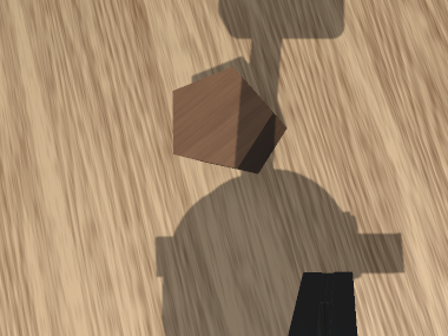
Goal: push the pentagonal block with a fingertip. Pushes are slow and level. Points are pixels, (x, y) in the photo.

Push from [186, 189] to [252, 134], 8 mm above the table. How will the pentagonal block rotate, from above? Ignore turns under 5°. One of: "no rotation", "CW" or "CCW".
CCW
